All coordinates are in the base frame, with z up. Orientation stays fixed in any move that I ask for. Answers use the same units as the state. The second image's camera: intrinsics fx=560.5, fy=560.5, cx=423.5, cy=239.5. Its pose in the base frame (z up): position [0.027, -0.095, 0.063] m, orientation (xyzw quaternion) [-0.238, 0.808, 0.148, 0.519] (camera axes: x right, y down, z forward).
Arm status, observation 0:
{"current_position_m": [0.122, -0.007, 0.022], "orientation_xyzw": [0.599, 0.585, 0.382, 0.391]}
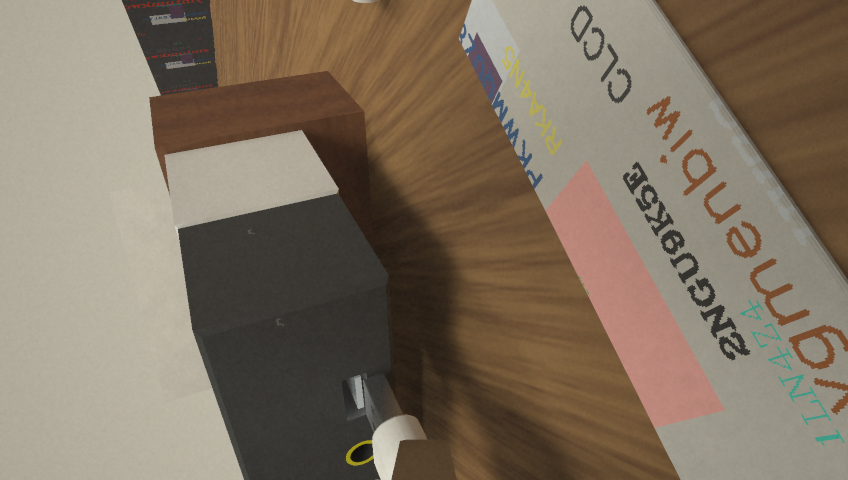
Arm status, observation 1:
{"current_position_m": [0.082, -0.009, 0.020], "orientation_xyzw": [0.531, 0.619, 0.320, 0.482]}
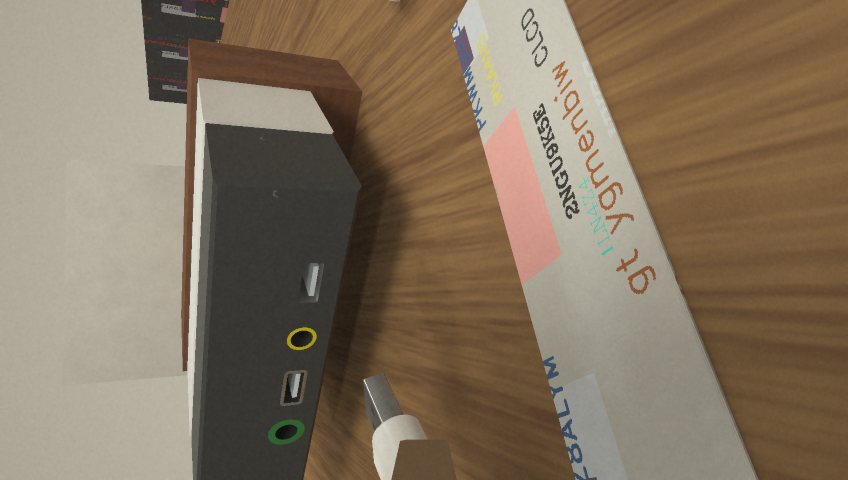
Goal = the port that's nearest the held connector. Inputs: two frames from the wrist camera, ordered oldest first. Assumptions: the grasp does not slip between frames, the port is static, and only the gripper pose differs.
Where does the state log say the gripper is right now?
[0.082, -0.009, 0.020]

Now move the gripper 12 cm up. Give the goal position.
[0.082, -0.009, 0.140]

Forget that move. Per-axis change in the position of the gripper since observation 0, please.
[-0.040, -0.002, -0.002]
